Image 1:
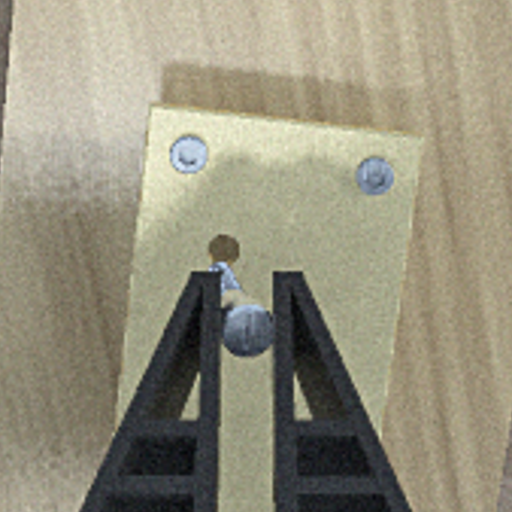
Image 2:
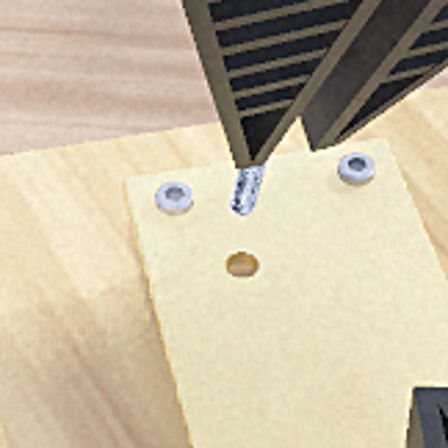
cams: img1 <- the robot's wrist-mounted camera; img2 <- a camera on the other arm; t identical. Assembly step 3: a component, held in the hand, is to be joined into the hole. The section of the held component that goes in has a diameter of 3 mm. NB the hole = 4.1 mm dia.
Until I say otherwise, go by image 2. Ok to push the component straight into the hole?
No. Swing the component's rear end 9 deg to the left and 3 deg nearer to the camera, pivoting on its tip. Then push it straight in.
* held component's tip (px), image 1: (219, 273)
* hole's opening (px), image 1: (223, 250)
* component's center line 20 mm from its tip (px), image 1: (247, 329)
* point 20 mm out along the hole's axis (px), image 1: (220, 299)
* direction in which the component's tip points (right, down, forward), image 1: [-0.17, -0.19, 0.97]
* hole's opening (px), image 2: (242, 265)
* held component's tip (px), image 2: (241, 207)
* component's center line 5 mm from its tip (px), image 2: (249, 175)
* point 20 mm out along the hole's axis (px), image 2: (246, 145)
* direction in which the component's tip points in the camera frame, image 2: [-0.15, 0.69, 0.71]
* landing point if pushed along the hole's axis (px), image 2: (239, 265)
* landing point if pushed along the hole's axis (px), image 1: (220, 250)
